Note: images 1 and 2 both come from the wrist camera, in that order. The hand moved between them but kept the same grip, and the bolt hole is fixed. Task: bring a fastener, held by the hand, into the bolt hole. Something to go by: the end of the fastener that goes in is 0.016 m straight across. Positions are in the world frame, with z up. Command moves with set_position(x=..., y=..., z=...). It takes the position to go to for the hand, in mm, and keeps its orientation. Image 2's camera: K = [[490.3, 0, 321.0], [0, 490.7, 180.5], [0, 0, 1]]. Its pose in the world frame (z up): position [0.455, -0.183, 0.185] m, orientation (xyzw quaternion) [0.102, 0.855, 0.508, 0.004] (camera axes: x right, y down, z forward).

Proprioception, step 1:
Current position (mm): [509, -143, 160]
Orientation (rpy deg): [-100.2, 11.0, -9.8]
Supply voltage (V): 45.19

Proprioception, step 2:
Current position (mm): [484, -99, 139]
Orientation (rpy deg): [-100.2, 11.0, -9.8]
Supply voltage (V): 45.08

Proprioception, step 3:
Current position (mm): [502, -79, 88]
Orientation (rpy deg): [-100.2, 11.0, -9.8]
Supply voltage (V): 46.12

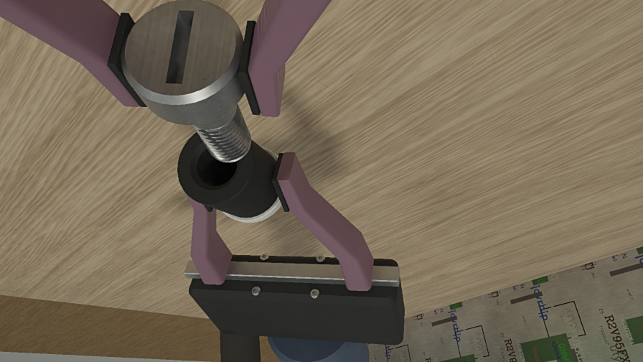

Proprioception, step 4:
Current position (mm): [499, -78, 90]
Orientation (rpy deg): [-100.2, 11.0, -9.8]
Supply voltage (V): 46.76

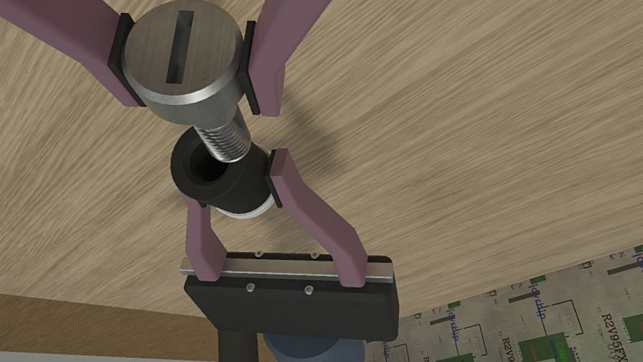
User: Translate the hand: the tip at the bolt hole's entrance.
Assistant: set_position(x=513, y=-65, z=87)
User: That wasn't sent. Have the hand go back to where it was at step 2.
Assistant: set_position(x=484, y=-99, z=139)
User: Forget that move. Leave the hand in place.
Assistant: set_position(x=499, y=-78, z=90)
